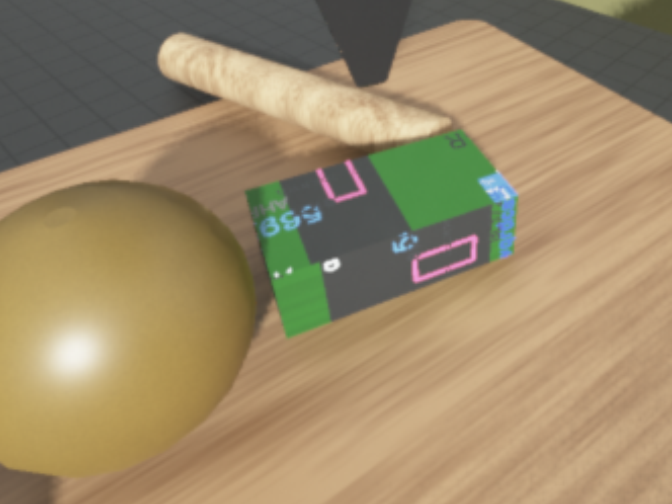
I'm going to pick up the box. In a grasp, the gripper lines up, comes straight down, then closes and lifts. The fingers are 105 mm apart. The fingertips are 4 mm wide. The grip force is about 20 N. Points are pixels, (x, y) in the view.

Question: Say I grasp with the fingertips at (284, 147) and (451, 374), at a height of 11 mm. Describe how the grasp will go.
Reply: It's held firmly, and lifts cleanly.
